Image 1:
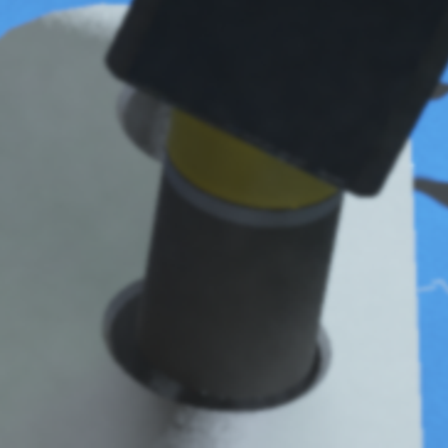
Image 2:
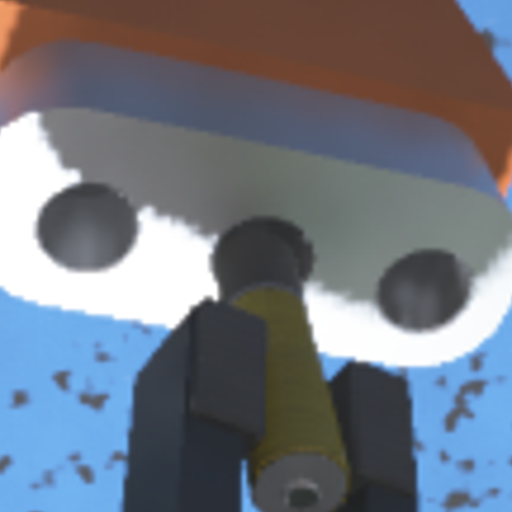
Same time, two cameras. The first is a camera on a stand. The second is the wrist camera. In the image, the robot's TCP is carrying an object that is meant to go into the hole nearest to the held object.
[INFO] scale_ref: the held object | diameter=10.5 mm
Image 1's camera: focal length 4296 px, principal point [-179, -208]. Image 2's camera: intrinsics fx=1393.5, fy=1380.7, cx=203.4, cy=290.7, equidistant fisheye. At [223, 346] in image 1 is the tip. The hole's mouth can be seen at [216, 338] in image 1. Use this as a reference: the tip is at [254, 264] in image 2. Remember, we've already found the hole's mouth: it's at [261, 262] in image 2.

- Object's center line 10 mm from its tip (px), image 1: [248, 209]
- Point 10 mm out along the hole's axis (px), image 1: [239, 202]
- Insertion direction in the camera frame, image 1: [-0.08, 0.85, 0.51]

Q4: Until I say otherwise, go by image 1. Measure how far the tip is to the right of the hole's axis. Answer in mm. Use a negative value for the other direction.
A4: 0
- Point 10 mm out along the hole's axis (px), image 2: [270, 304]
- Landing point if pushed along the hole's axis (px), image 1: [223, 349]
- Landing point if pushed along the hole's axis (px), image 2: [253, 263]

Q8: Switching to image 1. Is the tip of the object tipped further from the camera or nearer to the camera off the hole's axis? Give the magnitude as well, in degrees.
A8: 0°
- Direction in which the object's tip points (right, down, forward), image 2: [-0.08, -0.54, 0.84]
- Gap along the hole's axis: 0 mm

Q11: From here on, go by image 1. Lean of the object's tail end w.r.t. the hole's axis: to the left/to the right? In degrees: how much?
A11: 0°
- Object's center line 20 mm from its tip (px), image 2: [272, 354]

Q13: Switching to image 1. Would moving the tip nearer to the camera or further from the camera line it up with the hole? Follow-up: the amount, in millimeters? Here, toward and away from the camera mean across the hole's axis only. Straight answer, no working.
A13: 1 mm further

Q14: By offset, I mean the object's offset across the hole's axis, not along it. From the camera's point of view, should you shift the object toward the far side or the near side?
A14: The far side
